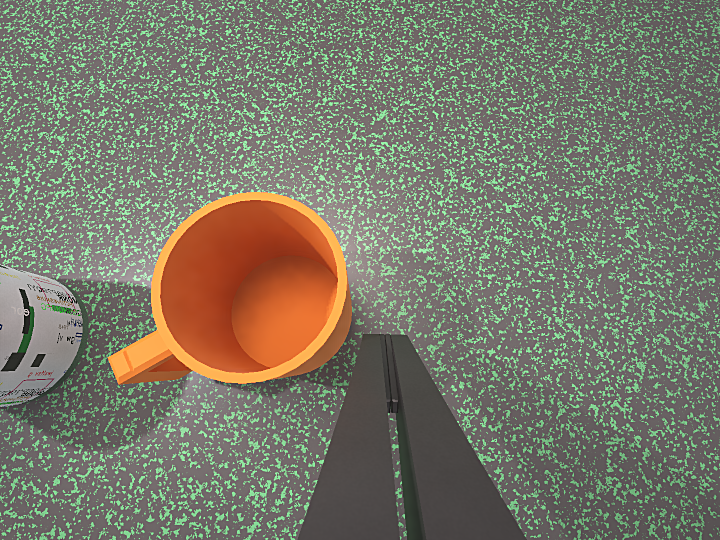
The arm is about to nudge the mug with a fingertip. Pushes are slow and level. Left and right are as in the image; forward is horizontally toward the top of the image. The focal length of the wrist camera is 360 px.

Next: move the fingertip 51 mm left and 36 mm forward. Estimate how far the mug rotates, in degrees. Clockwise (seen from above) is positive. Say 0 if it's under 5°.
-27

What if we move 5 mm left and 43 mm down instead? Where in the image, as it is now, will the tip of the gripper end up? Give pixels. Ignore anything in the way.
(369, 344)
